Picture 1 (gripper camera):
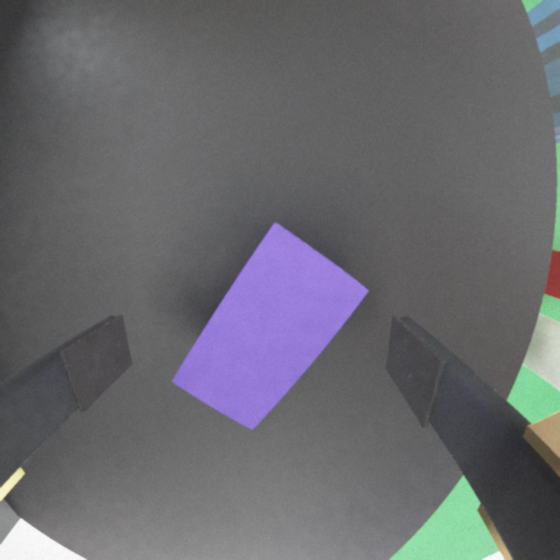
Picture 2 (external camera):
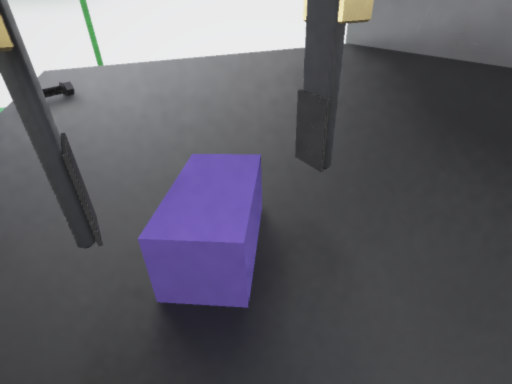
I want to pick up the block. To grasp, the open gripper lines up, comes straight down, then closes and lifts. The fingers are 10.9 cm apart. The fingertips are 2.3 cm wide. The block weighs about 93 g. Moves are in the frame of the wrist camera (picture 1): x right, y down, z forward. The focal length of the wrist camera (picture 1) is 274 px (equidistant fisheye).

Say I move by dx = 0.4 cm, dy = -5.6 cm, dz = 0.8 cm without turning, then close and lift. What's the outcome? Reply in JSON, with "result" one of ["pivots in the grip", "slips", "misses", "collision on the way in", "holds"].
{"result": "slips"}
